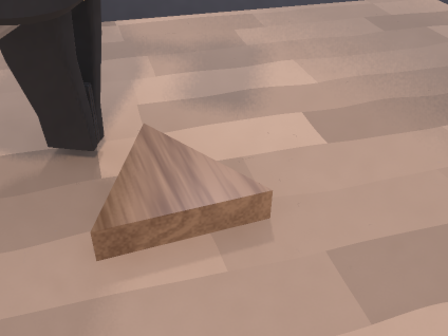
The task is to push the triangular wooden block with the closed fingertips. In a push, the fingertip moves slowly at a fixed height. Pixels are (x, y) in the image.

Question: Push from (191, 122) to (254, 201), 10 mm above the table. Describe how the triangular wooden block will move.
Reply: It slides, and turns clockwise by about 15° (seen from above).
